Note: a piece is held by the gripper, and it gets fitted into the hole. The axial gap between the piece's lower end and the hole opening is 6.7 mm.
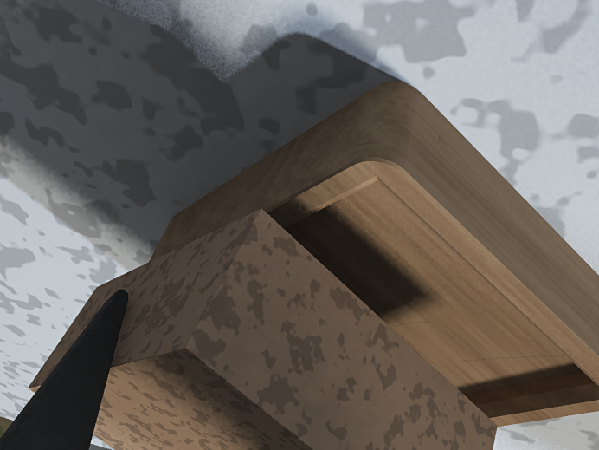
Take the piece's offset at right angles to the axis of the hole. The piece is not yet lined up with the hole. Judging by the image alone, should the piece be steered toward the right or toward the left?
Toward the right

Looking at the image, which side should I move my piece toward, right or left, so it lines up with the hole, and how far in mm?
Right, 14.8 mm

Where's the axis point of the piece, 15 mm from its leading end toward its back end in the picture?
(243, 421)

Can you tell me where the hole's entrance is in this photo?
(362, 340)

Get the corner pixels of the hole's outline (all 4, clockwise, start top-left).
(164, 295), (375, 189), (595, 393), (354, 435)

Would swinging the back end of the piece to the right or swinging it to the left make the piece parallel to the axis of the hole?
right

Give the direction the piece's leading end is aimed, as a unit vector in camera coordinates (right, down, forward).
[0.40, -0.70, 0.60]

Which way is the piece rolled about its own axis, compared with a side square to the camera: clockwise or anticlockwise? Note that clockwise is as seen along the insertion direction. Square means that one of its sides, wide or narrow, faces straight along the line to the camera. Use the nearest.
clockwise

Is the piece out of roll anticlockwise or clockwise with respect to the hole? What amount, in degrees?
0.0 deg

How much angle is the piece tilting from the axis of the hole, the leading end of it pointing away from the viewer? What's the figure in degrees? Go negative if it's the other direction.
-2.7

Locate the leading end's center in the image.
(276, 348)

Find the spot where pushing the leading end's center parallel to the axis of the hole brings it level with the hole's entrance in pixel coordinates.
(286, 319)
